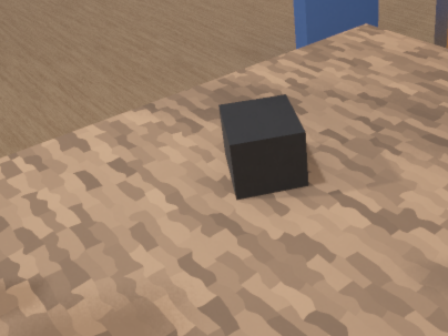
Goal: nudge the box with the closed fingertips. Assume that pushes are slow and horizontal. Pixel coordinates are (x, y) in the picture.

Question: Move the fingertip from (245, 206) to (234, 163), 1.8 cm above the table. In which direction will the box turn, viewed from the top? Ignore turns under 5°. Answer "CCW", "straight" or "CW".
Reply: CW
